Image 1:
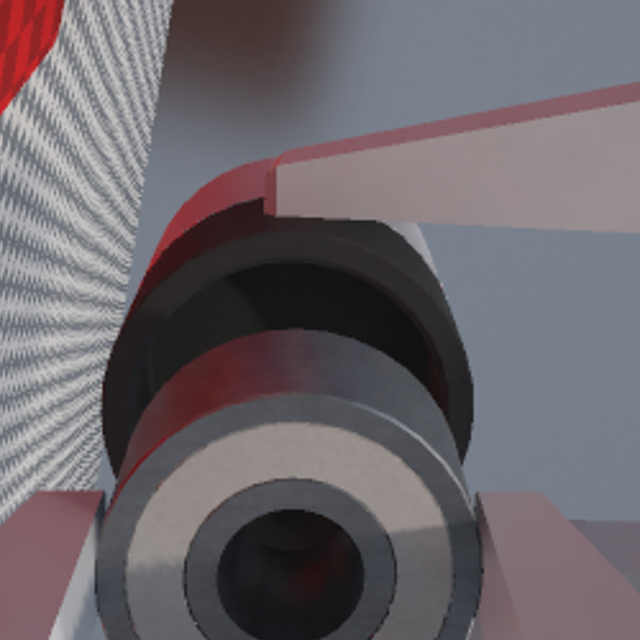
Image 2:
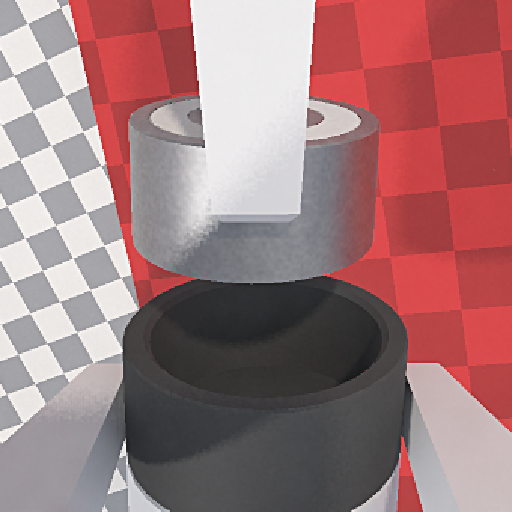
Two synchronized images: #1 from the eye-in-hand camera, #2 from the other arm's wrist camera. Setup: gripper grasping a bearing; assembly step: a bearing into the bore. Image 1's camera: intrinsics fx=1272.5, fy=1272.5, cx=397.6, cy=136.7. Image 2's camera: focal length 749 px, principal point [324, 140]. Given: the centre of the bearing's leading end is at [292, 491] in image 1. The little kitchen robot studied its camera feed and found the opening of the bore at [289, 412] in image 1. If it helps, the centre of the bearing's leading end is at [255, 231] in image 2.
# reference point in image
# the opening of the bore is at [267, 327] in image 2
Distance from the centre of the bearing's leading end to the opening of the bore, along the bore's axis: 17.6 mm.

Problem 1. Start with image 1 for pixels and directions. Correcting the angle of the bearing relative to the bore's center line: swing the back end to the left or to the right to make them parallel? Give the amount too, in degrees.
0°
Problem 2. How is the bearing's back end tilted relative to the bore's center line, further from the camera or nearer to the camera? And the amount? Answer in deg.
0°
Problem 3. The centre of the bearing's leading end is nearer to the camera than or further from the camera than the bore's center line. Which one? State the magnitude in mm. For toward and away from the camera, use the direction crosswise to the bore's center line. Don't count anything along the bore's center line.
further, 2.3 mm
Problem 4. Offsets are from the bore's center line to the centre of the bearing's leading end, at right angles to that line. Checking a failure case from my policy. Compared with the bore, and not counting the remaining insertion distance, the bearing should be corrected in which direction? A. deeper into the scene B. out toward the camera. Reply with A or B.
B
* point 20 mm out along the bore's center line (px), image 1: [287, 481]
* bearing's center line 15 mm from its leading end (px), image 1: [291, 556]
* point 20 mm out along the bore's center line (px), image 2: [269, 216]
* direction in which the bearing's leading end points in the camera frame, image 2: [-0.03, 0.97, 0.25]
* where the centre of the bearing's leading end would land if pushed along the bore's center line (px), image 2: [253, 328]
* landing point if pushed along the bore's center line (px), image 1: [294, 429]
